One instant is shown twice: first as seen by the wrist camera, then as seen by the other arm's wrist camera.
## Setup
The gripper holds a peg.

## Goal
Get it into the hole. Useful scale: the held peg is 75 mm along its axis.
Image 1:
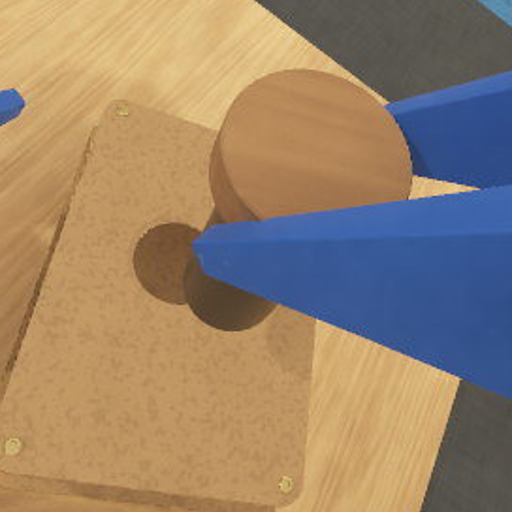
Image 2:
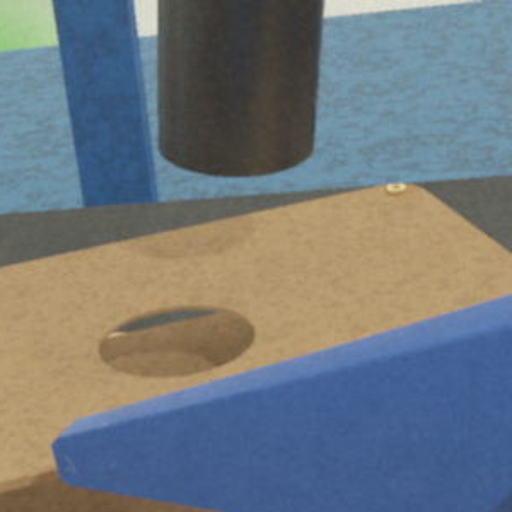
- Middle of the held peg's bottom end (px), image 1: [232, 282]
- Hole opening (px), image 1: [179, 260]
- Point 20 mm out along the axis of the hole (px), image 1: [199, 233]
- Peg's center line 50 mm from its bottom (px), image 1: [284, 207]
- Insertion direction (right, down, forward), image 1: [-0.49, 0.52, 0.70]
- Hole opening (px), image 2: [175, 335]
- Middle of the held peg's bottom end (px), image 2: [235, 144]
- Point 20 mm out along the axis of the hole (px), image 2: [162, 226]
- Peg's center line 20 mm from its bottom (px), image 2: [239, 24]
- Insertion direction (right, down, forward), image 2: [0.14, 0.83, 0.55]
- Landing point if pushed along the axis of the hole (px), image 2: [248, 294]
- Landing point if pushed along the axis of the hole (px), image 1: [200, 317]

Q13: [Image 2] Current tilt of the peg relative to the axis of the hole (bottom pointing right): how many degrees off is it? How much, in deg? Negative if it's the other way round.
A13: -6

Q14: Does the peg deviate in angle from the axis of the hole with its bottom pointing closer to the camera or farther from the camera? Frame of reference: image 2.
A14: Farther

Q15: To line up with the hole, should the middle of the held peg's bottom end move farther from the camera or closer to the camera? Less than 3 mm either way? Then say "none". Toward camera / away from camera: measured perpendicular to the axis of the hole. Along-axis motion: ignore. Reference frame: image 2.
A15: Closer
